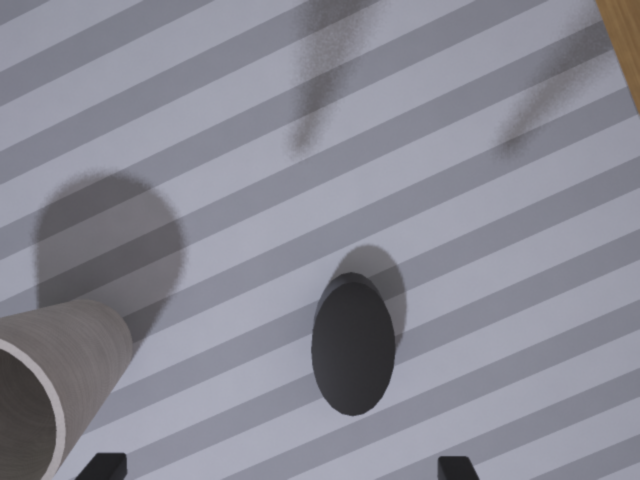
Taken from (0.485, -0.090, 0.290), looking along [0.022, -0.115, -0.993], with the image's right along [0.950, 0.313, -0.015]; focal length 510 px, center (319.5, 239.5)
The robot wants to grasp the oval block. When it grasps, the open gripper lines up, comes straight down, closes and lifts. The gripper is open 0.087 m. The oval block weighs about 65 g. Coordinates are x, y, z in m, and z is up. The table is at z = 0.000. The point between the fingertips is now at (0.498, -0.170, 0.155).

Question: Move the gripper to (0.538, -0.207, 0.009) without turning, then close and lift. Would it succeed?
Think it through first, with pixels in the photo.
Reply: Open fingertips: (275, 402) and (426, 403)
Their height above the table: 0.009 m
Way in: clear.
The fingers overlap it by 0.020 m from their tips.
They meet a corner or a slope.
That's too steep for friction to hold.
Answer: No.

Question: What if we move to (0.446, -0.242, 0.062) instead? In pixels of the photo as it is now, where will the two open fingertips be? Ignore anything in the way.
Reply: (59, 457) and (241, 459)

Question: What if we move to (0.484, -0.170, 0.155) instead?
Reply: (80, 448) and (389, 451)

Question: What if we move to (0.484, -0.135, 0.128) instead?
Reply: (146, 309) and (414, 311)

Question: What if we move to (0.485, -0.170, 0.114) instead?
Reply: (137, 390) and (378, 392)

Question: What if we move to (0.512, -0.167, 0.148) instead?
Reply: (185, 455) and (480, 458)
